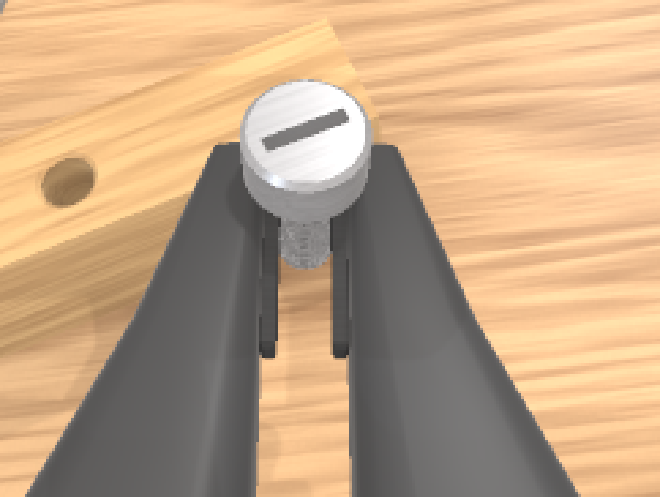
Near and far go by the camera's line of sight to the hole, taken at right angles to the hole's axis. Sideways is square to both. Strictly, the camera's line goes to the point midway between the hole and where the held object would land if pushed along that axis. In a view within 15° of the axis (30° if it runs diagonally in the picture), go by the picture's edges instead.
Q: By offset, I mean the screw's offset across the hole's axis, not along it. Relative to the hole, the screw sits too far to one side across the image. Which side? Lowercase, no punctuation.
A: right

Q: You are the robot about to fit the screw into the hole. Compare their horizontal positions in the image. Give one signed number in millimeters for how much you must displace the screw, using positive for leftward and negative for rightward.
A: +26.7 mm

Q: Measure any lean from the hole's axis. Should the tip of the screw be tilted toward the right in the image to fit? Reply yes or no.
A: yes

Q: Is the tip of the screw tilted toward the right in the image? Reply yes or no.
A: no

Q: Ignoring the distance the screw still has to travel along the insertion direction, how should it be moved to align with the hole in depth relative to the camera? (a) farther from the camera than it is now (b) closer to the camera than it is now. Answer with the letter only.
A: a
